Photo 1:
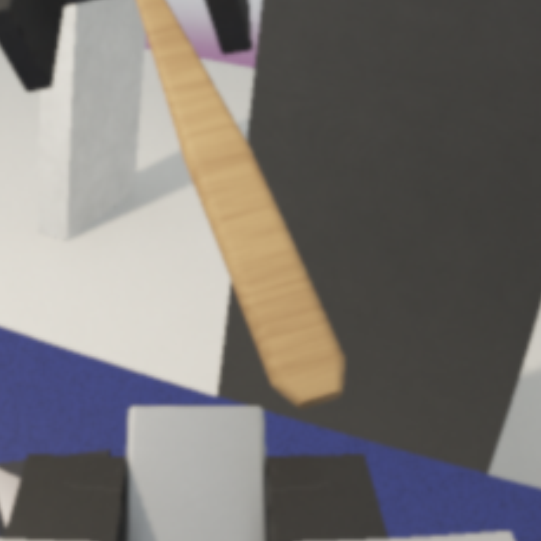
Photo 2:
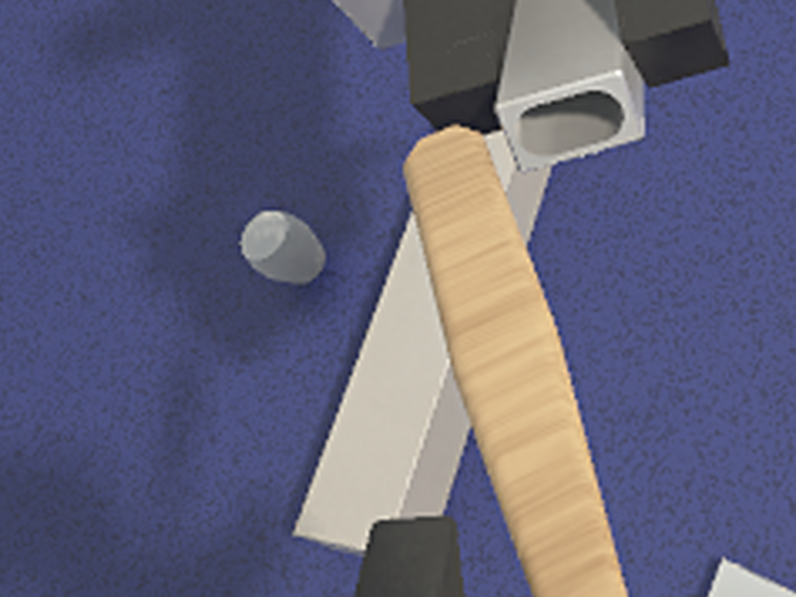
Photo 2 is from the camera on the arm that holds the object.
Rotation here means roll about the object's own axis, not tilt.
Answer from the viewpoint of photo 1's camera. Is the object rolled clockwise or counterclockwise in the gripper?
clockwise
